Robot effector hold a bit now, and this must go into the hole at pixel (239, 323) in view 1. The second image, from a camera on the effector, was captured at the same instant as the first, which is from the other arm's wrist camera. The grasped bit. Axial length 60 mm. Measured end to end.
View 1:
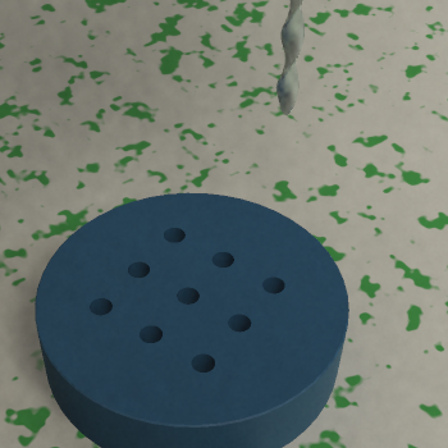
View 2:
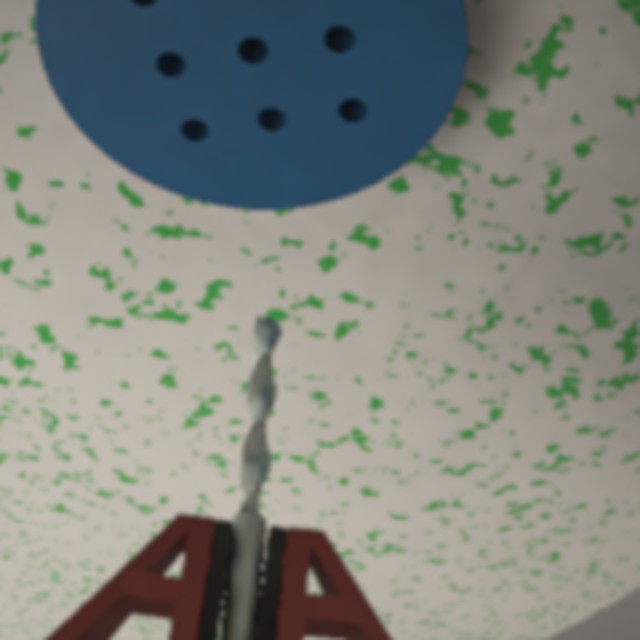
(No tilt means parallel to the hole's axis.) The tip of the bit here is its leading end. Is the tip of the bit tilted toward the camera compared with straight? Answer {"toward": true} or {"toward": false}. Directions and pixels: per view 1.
{"toward": true}
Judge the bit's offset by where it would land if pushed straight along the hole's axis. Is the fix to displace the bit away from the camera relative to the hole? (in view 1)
No
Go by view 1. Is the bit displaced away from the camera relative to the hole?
Yes
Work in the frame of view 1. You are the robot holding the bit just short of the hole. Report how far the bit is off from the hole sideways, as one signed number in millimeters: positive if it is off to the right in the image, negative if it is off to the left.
+6 mm
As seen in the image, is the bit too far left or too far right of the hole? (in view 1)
Too far right
